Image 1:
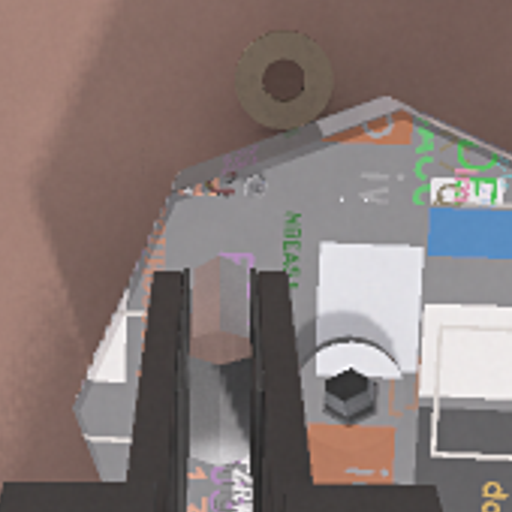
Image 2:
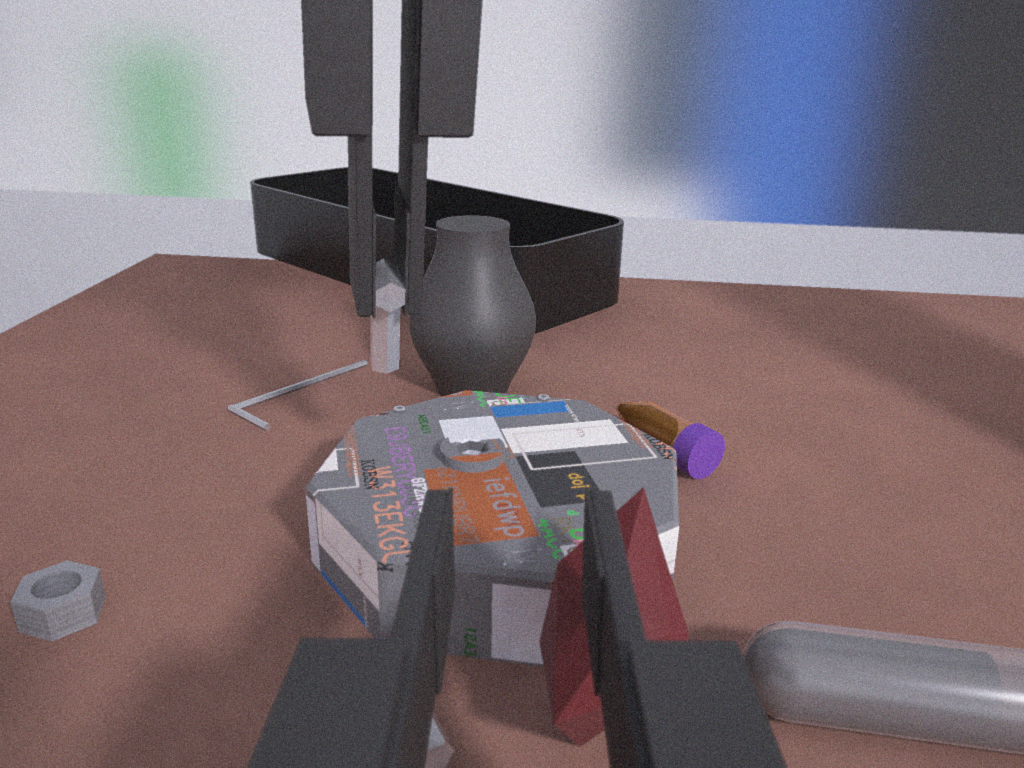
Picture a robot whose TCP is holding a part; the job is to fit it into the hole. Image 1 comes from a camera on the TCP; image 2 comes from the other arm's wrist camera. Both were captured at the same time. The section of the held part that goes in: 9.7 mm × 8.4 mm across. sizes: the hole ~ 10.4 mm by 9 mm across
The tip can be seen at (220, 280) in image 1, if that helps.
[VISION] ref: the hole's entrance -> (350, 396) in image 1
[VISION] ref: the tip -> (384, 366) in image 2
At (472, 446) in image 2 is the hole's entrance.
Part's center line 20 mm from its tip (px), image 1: (220, 340)
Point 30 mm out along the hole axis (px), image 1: (366, 464)
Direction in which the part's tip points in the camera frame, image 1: [0.01, -0.31, 0.95]
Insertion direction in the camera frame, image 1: [0.03, -0.12, 0.99]
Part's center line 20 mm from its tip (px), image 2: (385, 311)
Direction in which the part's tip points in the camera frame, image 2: [-0.09, 0.83, 0.56]
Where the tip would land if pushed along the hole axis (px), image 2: (386, 418)
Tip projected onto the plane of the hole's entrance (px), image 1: (222, 255)
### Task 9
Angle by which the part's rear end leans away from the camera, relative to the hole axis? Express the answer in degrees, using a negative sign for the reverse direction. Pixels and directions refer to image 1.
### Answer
11
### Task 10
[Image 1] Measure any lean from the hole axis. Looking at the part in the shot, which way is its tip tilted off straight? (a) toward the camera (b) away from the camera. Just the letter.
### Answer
a
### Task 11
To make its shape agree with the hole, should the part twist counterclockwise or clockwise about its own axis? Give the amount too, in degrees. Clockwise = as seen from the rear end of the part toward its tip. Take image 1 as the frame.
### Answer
2° clockwise
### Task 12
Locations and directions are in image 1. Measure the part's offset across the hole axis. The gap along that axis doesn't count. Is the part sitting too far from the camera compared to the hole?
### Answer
No
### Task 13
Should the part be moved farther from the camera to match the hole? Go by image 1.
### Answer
Yes
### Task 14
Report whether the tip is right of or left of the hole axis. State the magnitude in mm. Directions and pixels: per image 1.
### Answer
19.8 mm left
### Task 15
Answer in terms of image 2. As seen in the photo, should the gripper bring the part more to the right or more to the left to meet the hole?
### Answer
It should bring it more to the right.
